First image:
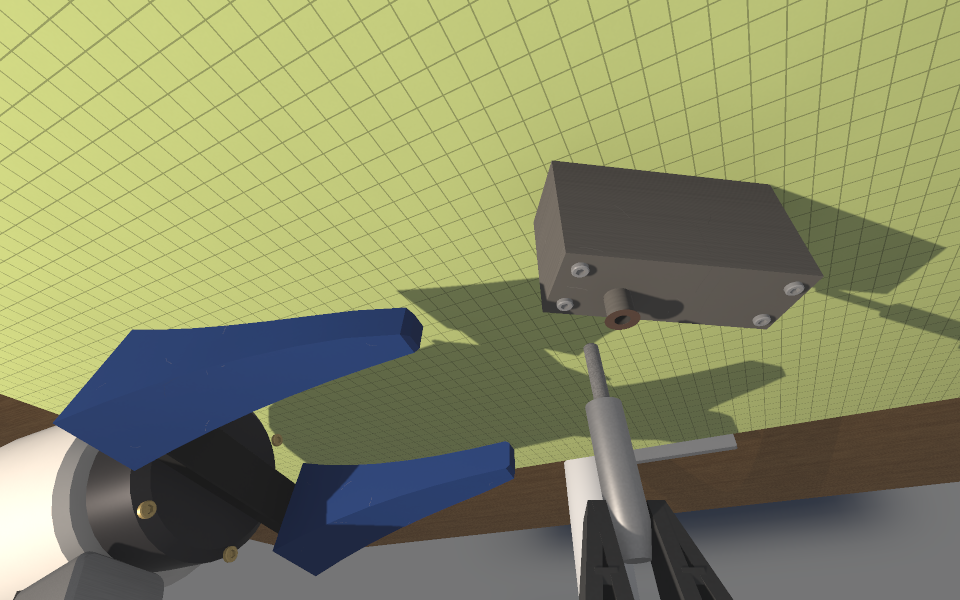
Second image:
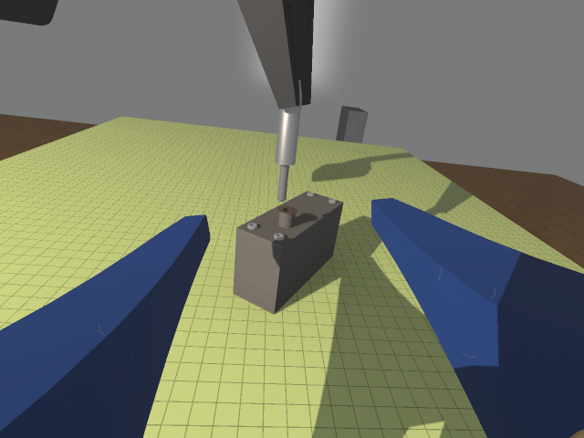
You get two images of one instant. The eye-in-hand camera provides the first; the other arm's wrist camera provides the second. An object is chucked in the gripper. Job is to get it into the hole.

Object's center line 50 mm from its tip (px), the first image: [634, 546]
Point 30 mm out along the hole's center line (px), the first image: [645, 419]
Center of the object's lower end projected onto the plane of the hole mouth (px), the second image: [279, 216]

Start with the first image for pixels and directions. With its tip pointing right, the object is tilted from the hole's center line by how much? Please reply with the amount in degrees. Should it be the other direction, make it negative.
-2.3
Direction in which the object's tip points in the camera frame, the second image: [-0.10, 0.91, 0.39]
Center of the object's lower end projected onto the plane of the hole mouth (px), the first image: [586, 320]
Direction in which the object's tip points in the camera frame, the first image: [-0.03, -0.77, 0.64]
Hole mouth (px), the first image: [622, 319]
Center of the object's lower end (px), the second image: [281, 200]
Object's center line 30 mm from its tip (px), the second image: [287, 135]
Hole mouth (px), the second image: [287, 209]
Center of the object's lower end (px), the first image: [590, 345]
